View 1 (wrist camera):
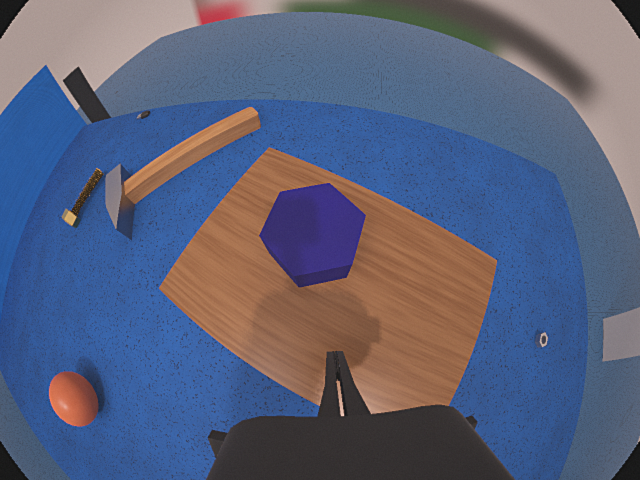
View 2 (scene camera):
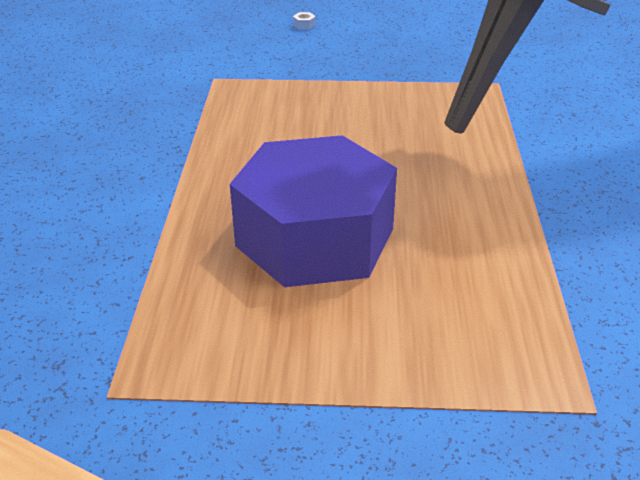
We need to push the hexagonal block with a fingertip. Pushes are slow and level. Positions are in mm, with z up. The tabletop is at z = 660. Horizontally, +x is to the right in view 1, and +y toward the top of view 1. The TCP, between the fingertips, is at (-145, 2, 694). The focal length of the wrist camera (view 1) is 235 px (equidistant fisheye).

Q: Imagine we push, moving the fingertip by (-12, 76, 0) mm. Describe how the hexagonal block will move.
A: It slides along with almost no turn.

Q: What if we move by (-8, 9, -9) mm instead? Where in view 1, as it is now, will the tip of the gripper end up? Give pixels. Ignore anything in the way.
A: (322, 341)

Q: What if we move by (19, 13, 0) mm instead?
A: (360, 335)

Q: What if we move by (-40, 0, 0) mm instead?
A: (279, 353)

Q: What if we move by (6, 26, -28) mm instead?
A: (339, 321)

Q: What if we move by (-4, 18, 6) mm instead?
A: (329, 329)

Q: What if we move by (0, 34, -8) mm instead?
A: (333, 309)

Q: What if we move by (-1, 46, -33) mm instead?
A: (330, 299)
